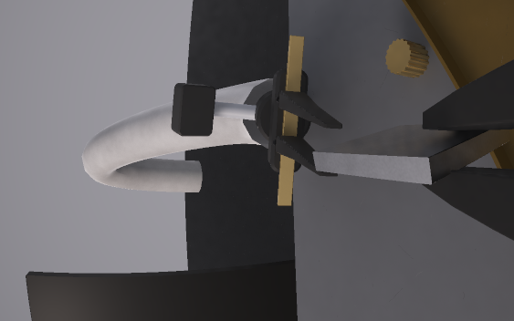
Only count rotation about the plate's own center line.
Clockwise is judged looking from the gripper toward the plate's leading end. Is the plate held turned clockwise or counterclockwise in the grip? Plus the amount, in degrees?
counterclockwise, 15 degrees

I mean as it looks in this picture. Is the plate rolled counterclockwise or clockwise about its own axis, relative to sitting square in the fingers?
counterclockwise

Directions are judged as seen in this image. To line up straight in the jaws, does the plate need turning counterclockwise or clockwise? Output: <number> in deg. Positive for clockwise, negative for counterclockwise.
15

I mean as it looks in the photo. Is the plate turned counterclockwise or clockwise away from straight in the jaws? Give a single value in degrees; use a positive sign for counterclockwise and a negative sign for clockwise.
15
